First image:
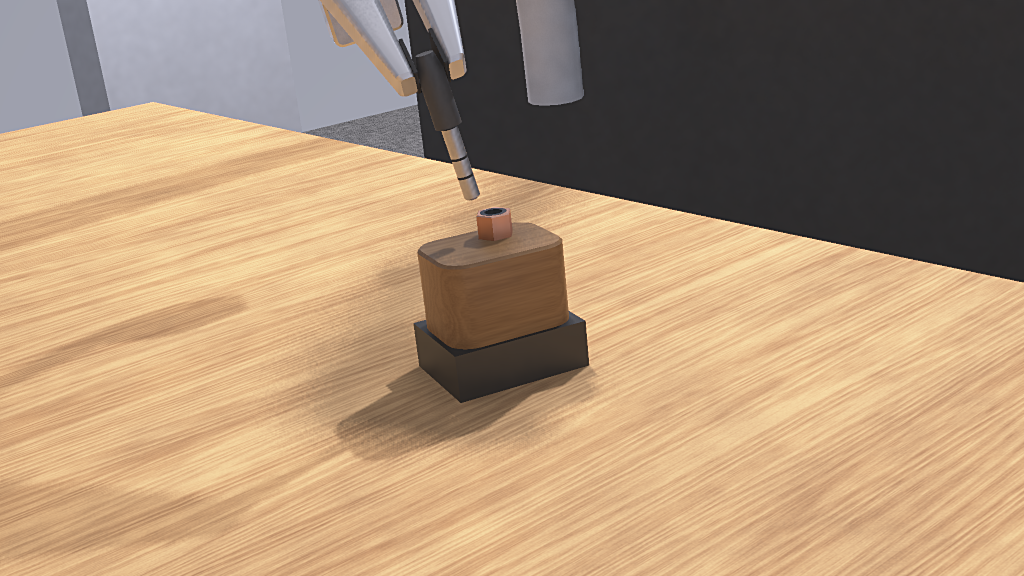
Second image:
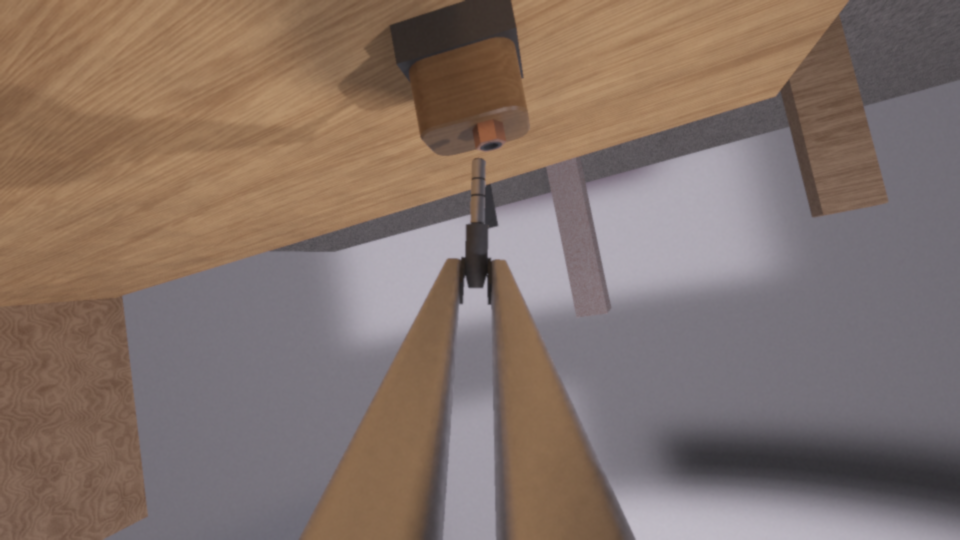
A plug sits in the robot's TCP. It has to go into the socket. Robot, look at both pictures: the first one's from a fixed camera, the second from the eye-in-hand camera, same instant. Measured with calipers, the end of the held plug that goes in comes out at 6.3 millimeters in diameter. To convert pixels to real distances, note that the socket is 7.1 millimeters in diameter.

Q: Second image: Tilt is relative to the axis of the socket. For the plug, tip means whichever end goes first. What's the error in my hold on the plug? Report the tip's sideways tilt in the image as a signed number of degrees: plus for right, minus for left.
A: 12°
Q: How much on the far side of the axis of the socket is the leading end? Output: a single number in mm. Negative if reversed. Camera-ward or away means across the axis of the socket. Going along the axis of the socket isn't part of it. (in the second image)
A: -3.1
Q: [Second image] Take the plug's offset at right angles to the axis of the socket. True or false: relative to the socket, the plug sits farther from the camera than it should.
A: False
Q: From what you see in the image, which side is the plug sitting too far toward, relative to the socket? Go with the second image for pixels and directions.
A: The left
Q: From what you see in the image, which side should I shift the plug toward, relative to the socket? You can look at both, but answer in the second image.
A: The right
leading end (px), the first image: [472, 198]
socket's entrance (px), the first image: [493, 211]
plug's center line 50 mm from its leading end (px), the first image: [431, 74]
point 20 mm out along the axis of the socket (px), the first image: [487, 161]
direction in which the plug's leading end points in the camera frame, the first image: [0.29, 0.88, 0.37]
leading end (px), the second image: [478, 159]
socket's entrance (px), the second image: [491, 146]
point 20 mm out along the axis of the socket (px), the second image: [499, 188]
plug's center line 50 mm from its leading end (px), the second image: [476, 269]
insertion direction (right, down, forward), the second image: [-0.18, -0.98, 0.07]
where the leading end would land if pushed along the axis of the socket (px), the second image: [476, 146]
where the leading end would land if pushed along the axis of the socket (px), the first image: [474, 213]
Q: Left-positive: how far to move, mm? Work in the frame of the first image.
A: -7.2 mm
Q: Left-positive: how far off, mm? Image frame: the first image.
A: 7.2 mm
